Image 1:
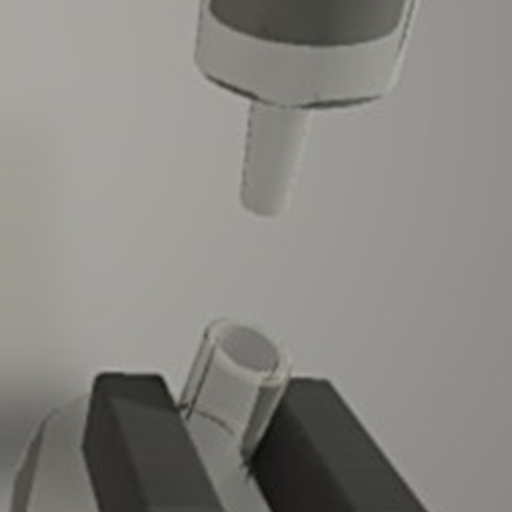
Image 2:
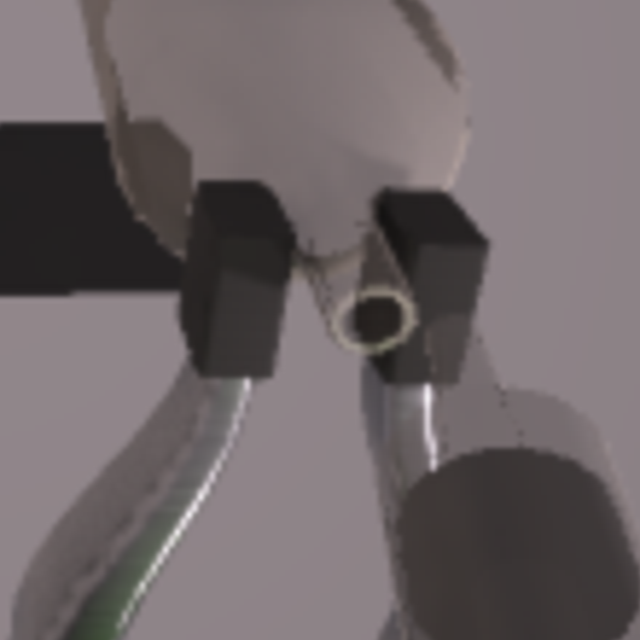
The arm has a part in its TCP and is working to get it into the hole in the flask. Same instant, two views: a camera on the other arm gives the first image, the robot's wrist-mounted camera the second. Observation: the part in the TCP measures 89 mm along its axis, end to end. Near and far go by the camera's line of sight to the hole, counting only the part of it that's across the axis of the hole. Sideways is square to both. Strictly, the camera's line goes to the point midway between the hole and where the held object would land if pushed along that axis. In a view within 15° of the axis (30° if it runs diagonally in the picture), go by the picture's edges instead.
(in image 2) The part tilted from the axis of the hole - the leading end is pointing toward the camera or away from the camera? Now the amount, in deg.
5° away
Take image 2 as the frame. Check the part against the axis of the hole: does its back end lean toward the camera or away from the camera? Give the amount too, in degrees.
5° toward
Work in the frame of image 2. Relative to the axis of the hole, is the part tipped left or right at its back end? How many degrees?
7° left
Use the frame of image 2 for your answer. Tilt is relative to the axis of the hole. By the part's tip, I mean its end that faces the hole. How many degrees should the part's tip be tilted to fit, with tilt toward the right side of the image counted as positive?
-7°
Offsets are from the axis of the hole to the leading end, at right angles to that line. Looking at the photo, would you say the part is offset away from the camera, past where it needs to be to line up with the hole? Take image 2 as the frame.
No
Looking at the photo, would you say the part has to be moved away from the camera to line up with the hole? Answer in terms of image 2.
Yes
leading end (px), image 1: (263, 202)
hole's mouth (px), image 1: (248, 347)
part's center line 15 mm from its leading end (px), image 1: (286, 75)
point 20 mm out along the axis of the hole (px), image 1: (315, 190)
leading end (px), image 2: (453, 335)
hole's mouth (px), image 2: (373, 320)
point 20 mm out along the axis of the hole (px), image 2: (441, 476)
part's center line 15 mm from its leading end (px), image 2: (487, 462)
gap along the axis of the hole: 12.2 mm
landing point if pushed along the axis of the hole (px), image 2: (409, 249)
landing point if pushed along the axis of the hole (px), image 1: (230, 288)
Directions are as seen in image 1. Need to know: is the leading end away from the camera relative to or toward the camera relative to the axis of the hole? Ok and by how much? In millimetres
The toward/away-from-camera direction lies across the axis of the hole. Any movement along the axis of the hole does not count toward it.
7.3 mm away
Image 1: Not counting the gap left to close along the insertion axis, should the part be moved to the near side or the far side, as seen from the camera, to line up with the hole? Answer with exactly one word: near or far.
near
